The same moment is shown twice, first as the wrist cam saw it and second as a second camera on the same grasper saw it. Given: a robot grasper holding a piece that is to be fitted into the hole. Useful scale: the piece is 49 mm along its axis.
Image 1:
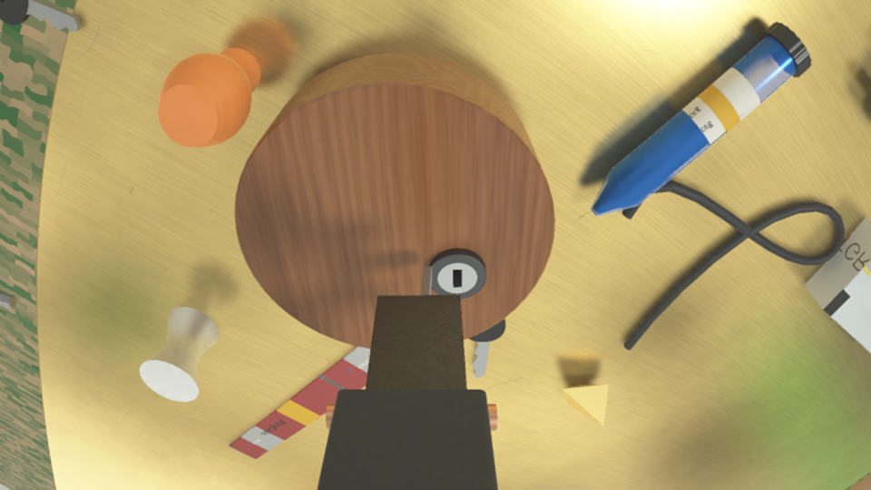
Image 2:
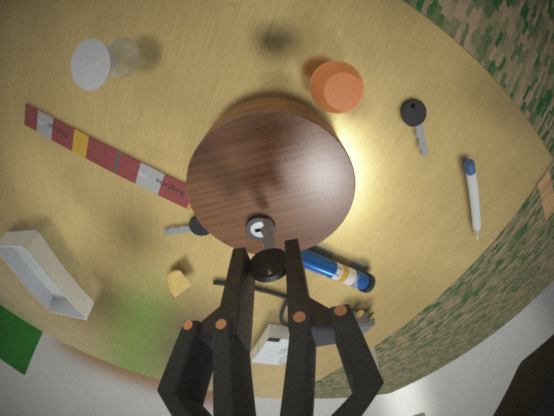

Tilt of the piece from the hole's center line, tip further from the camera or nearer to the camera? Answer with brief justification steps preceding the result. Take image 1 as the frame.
If it were straight, the piece would be seen about 39° from end-on
It's seen about 35° from end-on
Its tail end leans 39 - 35 = 4° nearer to the camera, so its tip points further from the camera
Final answer: Further
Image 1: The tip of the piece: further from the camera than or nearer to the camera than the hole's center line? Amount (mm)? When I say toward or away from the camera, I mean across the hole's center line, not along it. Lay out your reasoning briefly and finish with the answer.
Image 1: tip at (427, 270), hole at (457, 278)
Image 2: tip at (266, 220), hole at (260, 229)
Let g be the gap along the axis, d the offset away from image 1's camera, and s the offset to the right in image 1
s ≈ -9.8 mm
In image 1 it looks -3.2 mm out along the axis: 0.64 g + 0.76 d + 0.03 s = -3.2
In image 2 it looks 3.4 mm across the axis (right is positive): -0.94 d + 0.33 s = 3.4
Solving: g = 3.8 mm, d = -7.1 mm
Final answer: Nearer, 7.1 mm
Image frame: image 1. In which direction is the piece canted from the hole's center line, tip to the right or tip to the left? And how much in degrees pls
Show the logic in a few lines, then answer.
Tip at (427, 270)
10 mm back along its center line: (426, 288)
If it were straight, that would be at (427, 290)
The difference has a component of 1.3 px to the left
At about 3.22 px/mm, that's 1.3 / 3.22 = 0.4 mm
Its tail end leans asin(0.4 / 10) = 2° that way, so its tip points to the right
Final answer: Right, 2 degrees
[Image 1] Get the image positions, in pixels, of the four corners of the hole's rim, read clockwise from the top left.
(452, 269), (462, 269), (462, 287), (452, 287)
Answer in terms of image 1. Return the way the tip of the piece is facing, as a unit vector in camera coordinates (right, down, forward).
[0.04, -0.53, 0.85]
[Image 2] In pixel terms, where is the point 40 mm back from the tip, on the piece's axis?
(269, 265)
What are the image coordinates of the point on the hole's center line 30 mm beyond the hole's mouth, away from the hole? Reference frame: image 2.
(258, 263)
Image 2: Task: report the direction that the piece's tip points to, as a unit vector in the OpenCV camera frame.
[-0.07, -0.54, 0.84]
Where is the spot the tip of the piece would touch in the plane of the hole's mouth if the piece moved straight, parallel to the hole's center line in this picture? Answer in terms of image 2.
(266, 216)
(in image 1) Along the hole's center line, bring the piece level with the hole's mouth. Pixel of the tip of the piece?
(428, 263)
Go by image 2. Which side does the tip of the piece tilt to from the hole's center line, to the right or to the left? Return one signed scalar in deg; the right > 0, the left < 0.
-3
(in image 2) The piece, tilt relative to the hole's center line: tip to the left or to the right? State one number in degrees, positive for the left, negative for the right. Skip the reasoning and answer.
3
